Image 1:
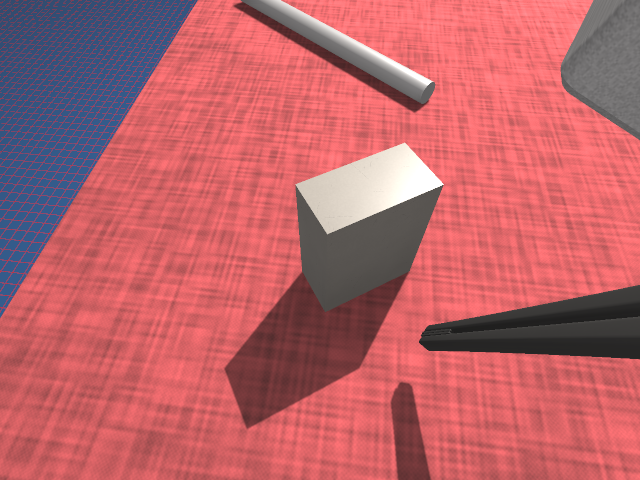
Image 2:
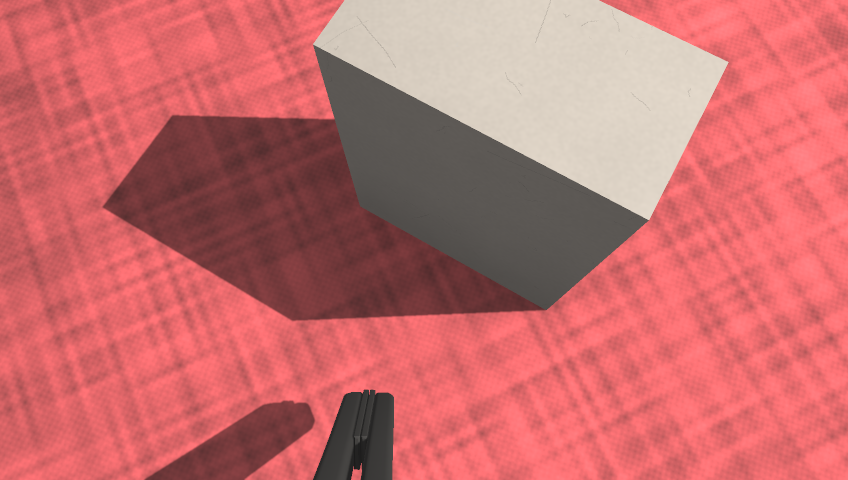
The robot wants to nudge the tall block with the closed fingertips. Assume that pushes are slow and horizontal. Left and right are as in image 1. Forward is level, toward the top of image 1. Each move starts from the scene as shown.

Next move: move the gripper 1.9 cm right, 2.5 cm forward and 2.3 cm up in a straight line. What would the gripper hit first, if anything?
Nothing

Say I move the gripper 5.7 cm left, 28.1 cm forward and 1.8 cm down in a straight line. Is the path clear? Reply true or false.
false

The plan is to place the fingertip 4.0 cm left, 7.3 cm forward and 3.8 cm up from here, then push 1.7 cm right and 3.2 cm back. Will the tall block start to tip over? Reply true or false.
true

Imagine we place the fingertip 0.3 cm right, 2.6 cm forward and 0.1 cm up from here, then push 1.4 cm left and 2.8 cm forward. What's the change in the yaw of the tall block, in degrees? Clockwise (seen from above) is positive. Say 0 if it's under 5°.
-28

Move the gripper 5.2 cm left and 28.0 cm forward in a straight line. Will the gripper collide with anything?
Yes.

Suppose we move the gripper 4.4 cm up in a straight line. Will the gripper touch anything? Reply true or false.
false

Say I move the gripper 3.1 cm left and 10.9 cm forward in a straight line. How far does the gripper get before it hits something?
About 3.6 cm

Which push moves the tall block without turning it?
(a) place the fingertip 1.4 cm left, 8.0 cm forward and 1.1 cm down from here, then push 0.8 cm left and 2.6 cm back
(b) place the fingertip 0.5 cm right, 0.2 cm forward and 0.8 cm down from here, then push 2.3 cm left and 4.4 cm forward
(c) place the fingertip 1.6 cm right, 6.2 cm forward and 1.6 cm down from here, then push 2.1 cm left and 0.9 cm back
(c)

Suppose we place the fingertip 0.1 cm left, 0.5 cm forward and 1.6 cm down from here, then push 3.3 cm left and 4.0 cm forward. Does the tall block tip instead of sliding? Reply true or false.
false

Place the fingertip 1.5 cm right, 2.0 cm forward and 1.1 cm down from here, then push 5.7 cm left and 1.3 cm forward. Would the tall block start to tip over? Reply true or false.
false

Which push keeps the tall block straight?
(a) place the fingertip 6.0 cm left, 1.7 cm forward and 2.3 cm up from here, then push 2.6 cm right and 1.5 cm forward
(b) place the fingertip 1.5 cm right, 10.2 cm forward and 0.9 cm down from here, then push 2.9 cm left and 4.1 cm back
(b)

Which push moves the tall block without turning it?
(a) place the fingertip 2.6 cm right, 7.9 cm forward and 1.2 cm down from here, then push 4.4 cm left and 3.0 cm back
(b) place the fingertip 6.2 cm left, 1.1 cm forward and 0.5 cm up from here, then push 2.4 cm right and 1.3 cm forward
(a)
